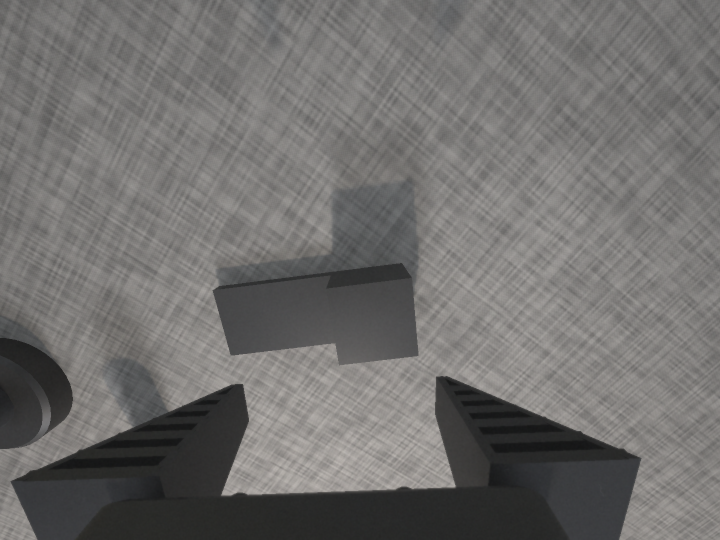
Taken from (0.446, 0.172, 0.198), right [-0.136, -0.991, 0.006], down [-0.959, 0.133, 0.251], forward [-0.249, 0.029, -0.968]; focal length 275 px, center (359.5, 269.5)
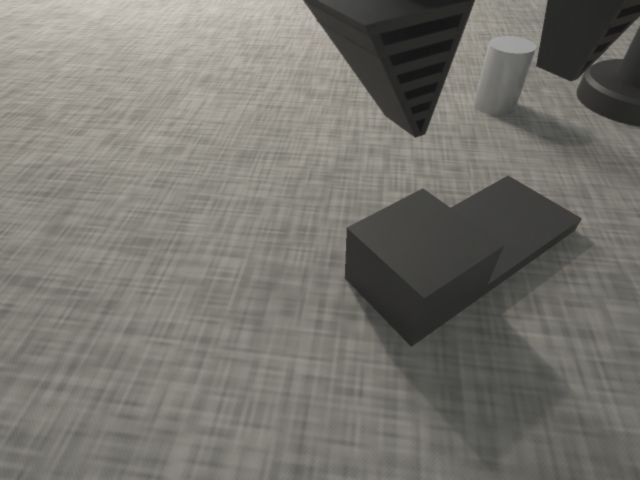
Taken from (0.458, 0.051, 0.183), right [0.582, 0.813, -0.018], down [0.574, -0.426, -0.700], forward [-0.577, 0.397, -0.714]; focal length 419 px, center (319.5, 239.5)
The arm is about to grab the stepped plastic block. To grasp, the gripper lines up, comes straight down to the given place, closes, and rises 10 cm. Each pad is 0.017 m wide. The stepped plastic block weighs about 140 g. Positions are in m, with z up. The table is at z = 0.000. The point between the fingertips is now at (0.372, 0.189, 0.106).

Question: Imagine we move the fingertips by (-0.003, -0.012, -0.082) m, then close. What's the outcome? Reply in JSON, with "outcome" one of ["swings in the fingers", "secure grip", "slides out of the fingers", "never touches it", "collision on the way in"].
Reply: {"outcome": "secure grip"}
